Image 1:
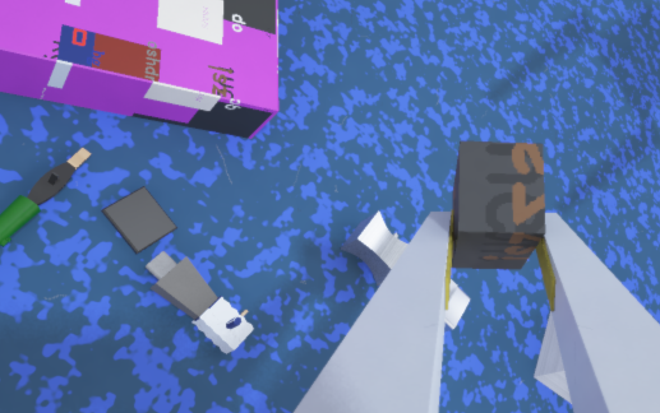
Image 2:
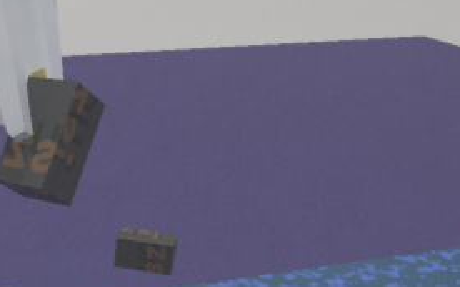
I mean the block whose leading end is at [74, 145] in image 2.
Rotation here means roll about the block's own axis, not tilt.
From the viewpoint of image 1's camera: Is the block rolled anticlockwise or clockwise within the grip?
Clockwise

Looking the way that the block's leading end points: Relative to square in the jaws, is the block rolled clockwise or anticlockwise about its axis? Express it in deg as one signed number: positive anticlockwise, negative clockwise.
-4

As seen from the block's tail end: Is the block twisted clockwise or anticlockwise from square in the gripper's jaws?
Clockwise

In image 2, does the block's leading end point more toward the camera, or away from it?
Toward

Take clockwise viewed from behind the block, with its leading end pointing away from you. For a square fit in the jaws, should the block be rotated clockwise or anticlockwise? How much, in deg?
4° anticlockwise
